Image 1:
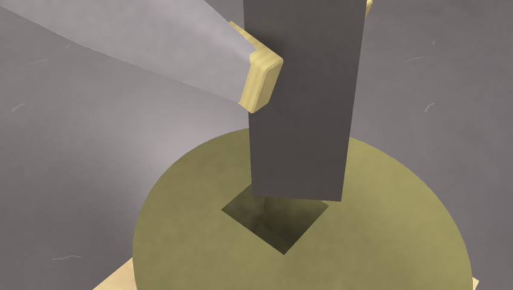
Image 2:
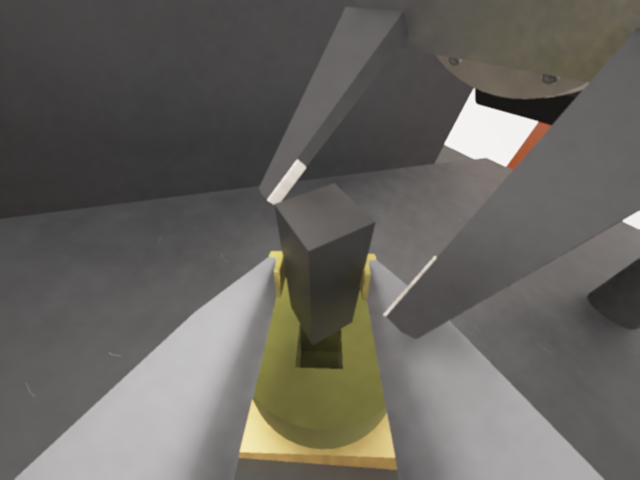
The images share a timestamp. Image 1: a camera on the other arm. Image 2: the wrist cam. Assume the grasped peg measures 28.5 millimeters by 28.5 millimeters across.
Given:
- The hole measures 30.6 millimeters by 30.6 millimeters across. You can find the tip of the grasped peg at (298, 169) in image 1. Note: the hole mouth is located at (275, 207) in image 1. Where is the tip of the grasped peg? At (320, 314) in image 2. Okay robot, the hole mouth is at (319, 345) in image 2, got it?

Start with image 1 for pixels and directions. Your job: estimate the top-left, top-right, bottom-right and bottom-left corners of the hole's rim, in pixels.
(220, 209), (269, 168), (329, 205), (284, 255)
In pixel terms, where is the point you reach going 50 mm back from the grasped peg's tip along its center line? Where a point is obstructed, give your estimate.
(303, 33)
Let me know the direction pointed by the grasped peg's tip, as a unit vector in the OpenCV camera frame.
[0.03, 0.78, 0.62]
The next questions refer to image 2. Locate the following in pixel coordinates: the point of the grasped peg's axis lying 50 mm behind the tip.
(321, 267)
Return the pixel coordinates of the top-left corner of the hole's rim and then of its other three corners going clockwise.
(299, 324), (341, 325), (342, 369), (295, 367)
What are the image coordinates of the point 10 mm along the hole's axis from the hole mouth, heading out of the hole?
(319, 337)
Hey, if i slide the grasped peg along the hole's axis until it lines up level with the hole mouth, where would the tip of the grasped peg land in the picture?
(320, 336)
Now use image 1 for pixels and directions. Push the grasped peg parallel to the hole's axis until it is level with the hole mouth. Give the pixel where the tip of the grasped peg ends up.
(288, 217)
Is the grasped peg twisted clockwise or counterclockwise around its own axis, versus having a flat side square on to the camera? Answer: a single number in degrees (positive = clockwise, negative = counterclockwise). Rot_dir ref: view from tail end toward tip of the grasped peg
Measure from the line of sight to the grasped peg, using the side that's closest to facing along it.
1
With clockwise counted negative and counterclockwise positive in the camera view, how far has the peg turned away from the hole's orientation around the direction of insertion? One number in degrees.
+32°
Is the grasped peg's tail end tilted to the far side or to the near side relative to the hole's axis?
Far side
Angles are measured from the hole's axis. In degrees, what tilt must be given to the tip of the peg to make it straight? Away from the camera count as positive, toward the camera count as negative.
+4°
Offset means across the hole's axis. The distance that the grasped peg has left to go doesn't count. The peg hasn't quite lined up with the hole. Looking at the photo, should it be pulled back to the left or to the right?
It should be pulled back to the left.
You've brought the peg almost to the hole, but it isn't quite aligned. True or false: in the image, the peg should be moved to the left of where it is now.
True
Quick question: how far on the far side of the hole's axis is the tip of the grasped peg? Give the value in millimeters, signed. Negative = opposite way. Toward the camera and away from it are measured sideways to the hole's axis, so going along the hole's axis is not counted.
-3.4
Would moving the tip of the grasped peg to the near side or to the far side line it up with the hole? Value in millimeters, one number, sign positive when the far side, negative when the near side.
3.4
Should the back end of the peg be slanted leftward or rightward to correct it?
It should be slanted rightward.
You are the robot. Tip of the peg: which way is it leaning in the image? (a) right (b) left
a
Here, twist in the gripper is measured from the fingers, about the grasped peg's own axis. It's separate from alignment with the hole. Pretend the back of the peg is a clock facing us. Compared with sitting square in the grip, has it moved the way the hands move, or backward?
It has moved backward, 32°.
